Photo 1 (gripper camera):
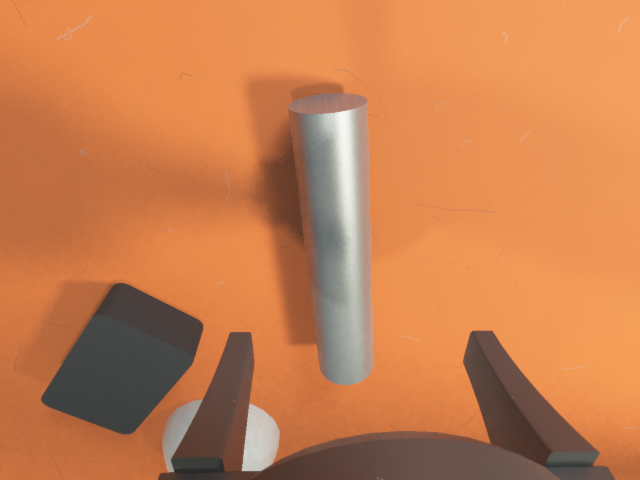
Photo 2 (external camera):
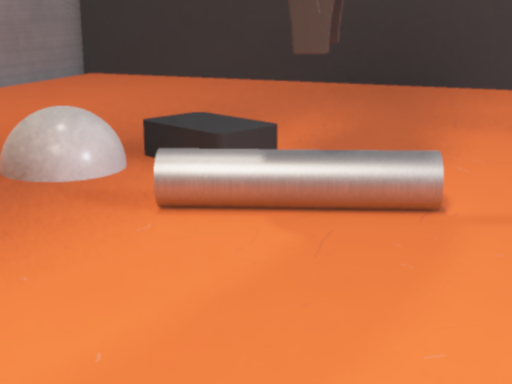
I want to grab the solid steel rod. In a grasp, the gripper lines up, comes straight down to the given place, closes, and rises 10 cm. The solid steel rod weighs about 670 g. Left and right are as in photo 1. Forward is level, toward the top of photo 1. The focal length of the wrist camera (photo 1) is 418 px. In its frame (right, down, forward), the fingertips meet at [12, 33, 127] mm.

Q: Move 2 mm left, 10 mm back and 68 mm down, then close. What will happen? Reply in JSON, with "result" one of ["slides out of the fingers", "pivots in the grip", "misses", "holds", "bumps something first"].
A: {"result": "holds"}

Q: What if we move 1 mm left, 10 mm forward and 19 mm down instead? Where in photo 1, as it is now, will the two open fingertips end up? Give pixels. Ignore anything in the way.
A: [253, 281] and [450, 280]

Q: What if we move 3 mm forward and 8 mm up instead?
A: [249, 360] and [476, 358]

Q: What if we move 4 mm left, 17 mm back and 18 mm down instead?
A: [252, 344] and [432, 343]

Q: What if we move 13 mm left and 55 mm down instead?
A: [236, 249] and [392, 248]

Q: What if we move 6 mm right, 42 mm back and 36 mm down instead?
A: [285, 354] and [436, 353]
